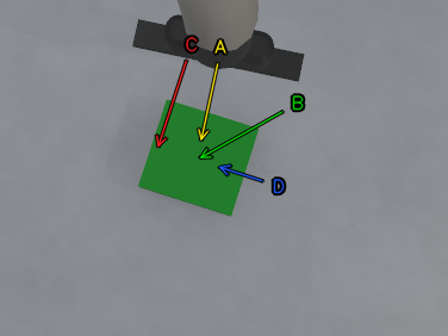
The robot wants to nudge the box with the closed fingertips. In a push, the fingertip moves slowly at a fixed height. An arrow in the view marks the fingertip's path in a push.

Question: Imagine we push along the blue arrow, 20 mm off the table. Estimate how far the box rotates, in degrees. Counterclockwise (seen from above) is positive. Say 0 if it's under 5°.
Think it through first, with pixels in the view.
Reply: The push goes from (262, 180) to (220, 167).
In the view, it goes mostly left.
The center of mass is at (199, 158).
The push's line passes through the center of mass.
Pushing left, through the center of mass, slides it with almost no turn.
Answer: 0
